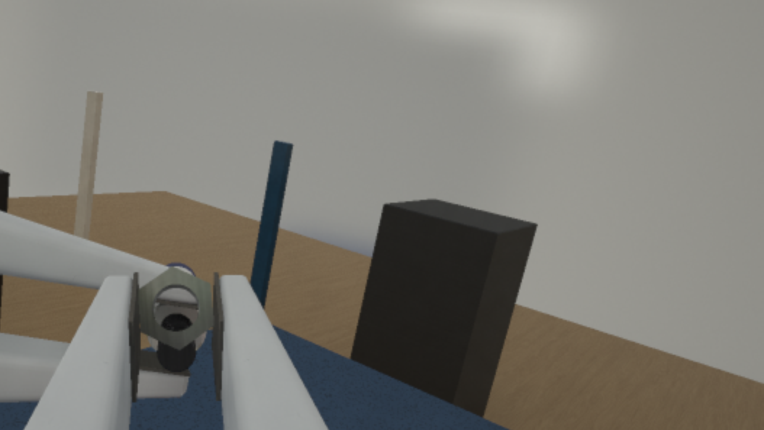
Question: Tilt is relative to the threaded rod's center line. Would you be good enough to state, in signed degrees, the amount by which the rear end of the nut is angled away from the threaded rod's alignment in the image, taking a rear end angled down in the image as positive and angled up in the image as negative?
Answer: -14°
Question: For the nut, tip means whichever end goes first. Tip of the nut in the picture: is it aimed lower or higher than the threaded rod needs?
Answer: lower
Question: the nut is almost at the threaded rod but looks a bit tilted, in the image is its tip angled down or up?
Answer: its tip is angled down.
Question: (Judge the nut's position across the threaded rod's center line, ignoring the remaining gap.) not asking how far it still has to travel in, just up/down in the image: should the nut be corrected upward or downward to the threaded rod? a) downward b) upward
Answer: a
